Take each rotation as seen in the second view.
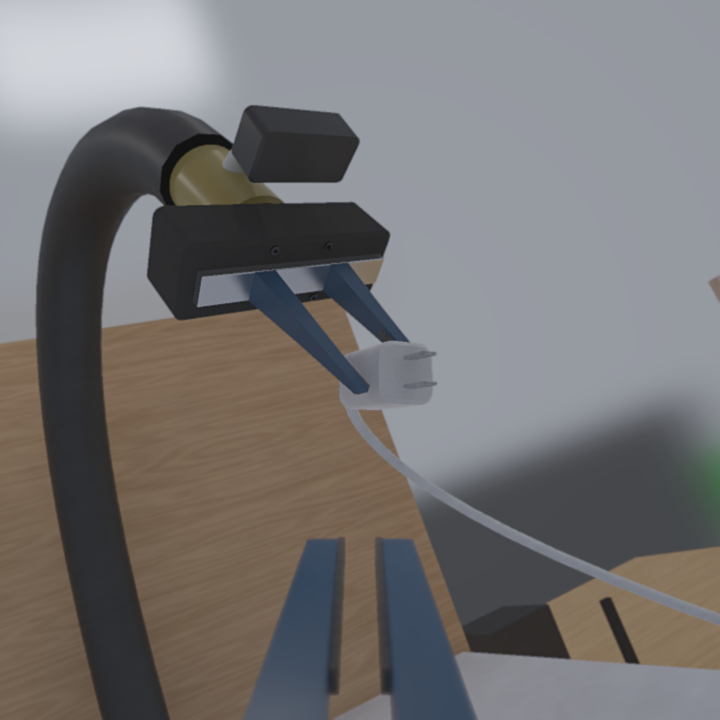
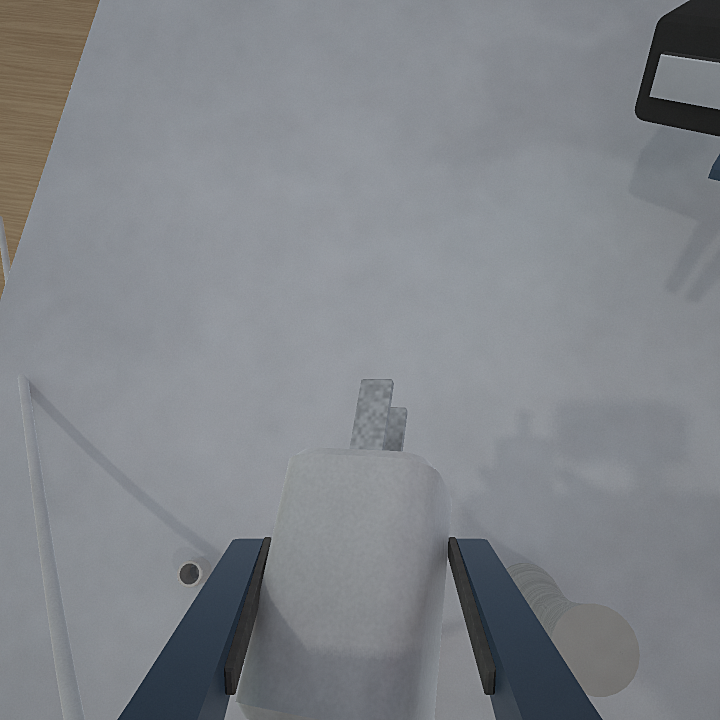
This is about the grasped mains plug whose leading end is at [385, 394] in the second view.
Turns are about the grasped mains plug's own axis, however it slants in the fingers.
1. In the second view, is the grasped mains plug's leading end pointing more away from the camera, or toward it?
away
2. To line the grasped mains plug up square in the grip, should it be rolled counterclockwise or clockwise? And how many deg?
clockwise, 16.3 degrees
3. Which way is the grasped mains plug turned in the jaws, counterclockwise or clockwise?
counterclockwise
